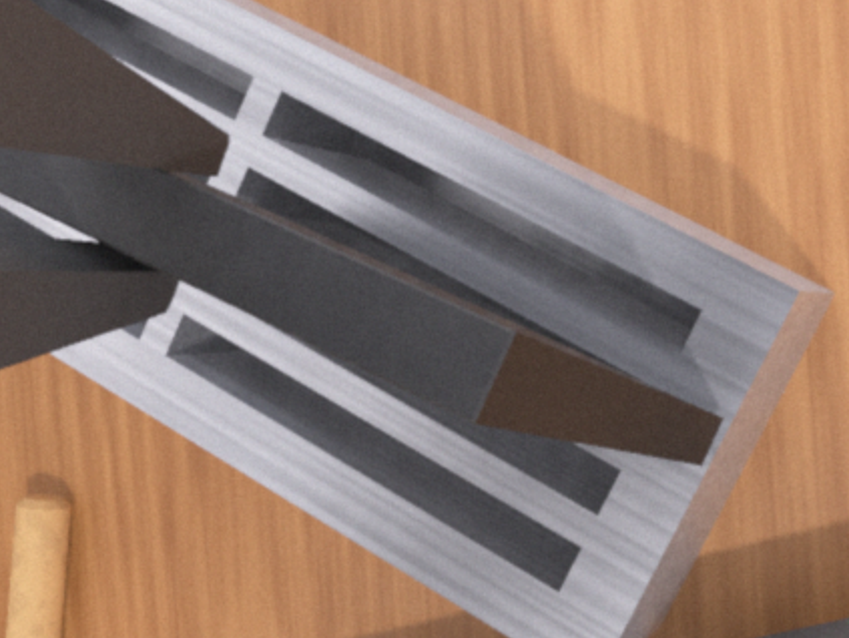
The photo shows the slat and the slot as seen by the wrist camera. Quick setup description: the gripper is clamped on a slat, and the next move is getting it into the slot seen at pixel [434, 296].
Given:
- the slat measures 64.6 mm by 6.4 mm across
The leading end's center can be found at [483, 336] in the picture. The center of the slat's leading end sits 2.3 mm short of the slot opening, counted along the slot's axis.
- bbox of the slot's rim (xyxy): [228, 166, 661, 437]
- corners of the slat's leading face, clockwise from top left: [287, 219], [724, 418], [702, 466], [268, 262]
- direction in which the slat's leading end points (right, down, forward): [0.28, 0.12, 0.95]
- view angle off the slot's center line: 22.5 degrees
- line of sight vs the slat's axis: 19.6 degrees
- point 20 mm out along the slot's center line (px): [368, 295]
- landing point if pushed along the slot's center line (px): [490, 335]
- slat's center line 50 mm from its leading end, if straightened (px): [296, 347]
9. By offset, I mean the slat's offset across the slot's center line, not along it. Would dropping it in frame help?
No
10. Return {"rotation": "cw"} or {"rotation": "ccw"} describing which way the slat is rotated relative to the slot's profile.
{"rotation": "ccw"}
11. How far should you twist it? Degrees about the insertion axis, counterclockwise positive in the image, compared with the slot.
-4.1
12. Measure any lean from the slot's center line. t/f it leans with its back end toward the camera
true
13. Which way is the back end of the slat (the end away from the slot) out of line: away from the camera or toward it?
Toward it
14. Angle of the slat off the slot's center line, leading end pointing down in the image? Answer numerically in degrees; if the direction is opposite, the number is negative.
8.0
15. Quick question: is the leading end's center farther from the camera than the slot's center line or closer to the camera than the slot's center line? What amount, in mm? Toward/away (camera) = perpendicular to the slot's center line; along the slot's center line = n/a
closer, 8 mm
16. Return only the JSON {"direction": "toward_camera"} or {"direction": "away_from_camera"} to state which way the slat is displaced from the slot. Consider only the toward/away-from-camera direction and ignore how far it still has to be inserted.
{"direction": "toward_camera"}
